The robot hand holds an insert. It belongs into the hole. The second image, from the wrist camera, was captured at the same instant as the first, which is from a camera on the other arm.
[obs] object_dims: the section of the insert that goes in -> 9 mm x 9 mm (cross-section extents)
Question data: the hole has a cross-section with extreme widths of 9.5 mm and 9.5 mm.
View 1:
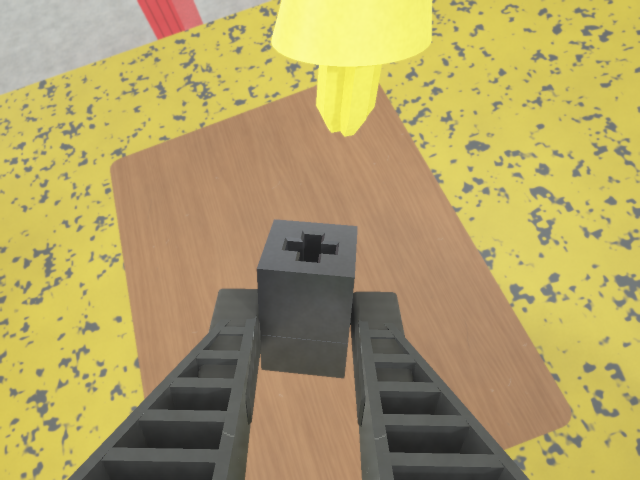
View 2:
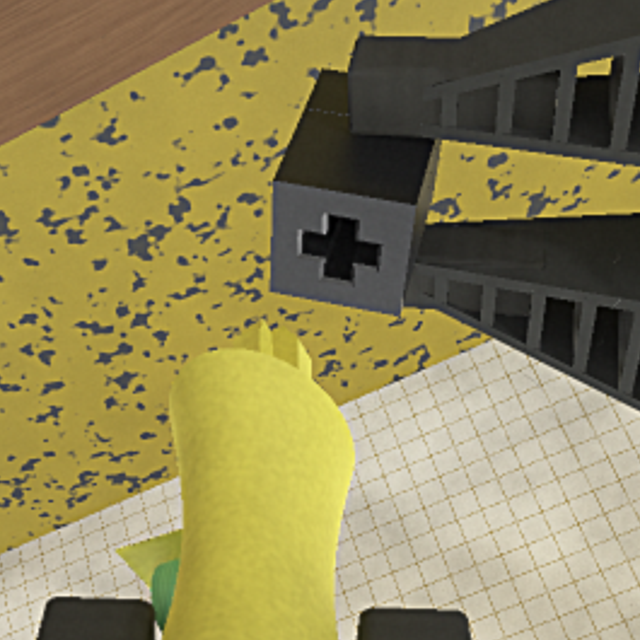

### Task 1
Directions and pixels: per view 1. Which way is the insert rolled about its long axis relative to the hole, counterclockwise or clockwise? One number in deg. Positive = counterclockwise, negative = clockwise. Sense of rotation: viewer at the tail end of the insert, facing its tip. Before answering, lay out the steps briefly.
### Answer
Across its tip, its midline runs from (329, 129) to (356, 125)
Matched to the hole, that would run from (328, 125) to (357, 129)
So it's rolled about 28° counterclockwise
Answer: 28

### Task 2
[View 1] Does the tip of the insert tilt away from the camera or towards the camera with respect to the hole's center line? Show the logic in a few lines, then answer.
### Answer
If it were straight, the insert would be seen about 71° from end-on
It's seen about 57° from end-on
Its tail end leans 71 - 57 = 14° towards the camera, so its tip points away from the camera
Answer: Away

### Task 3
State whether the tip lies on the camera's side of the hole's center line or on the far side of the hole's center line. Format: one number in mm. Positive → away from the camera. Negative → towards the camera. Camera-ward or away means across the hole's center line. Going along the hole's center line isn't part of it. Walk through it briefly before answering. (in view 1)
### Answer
View 1: tip at (342, 127), hole at (310, 245)
View 2: tip at (267, 338), hole at (338, 251)
Let g be the gap along the axis, d the offset away from view 1's camera, and s the offset to the right in view 1
s ≈ 4.6 mm
In view 1 it looks 20.1 mm out along the axis: 0.83 g + 0.56 d - 0.02 s = 20.1
In view 2 it looks -4.2 mm across the axis (right is positive): -0.97 d - 0.26 s = -4.2
Solving: g = 22.2 mm, d = 3.1 mm
Answer: 3.1

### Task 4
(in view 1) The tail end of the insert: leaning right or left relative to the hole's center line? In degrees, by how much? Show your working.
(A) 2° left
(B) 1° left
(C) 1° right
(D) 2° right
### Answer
Tip at (342, 127)
10 mm back along its center line: (349, 70)
If it were straight, that would be at (347, 65)
The difference has a component of 2.4 px right
At about 6.49 px/mm, that's 2.4 / 6.49 = 0.4 mm
Its tail end leans asin(0.4 / 10) = 2° that way, so its tip points left
Answer: D

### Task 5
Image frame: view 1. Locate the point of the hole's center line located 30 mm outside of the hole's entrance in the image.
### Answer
(316, 83)

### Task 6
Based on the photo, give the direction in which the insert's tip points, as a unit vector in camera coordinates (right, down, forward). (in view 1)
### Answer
[-0.06, 0.67, 0.74]

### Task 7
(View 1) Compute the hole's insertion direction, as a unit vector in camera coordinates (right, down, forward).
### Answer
[-0.03, 0.83, 0.56]

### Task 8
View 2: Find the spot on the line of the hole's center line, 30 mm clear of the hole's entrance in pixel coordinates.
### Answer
(278, 424)

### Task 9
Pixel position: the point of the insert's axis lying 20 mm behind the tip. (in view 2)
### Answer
(262, 474)

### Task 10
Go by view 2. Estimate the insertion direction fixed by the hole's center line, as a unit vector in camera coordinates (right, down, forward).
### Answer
[0.25, -0.74, 0.63]

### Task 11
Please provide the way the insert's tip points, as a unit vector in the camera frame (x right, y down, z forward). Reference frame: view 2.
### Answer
[0.02, -0.73, 0.68]

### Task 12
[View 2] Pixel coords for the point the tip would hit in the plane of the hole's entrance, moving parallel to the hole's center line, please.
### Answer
(314, 217)

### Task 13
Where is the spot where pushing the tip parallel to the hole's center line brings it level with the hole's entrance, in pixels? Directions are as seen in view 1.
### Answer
(335, 238)

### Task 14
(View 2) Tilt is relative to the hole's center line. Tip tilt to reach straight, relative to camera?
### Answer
6° toward the camera.

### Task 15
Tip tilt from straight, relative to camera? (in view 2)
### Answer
6° away from the camera.
